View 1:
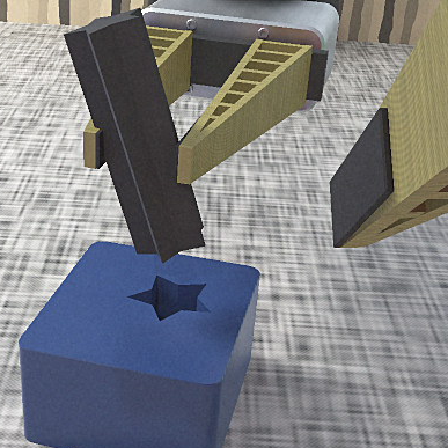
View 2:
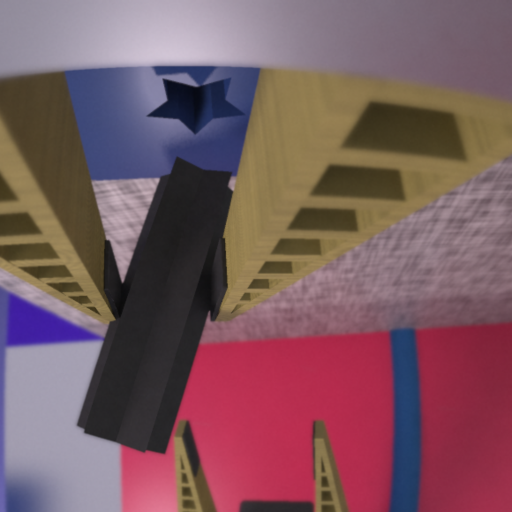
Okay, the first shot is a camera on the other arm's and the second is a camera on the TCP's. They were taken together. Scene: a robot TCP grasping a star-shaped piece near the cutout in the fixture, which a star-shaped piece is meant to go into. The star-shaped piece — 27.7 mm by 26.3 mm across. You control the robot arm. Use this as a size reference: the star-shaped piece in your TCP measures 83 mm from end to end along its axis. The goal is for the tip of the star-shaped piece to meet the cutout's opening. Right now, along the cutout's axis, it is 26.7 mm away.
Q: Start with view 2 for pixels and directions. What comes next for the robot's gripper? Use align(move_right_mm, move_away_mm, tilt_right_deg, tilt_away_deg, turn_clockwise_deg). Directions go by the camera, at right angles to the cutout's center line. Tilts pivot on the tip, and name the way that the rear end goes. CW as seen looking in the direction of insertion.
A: align(-0.7, -5.2, 19, -1, -2)
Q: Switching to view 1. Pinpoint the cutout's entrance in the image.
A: (172, 297)
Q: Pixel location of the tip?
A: (174, 244)
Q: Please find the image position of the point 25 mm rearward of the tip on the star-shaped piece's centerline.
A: (155, 183)
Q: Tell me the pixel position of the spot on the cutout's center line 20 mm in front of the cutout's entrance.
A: (174, 253)
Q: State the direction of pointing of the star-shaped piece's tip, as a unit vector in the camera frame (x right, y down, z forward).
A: [0.27, 0.85, 0.45]
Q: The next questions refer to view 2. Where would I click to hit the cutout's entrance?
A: (196, 105)
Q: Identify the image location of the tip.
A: (202, 181)
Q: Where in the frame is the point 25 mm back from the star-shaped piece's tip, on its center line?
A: (178, 252)
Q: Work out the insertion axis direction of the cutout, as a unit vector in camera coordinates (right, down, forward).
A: [-0.02, -0.98, 0.19]
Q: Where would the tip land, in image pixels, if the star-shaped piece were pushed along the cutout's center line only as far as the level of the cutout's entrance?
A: (198, 114)
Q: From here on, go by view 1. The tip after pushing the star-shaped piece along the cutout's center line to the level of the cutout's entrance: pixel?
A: (171, 304)
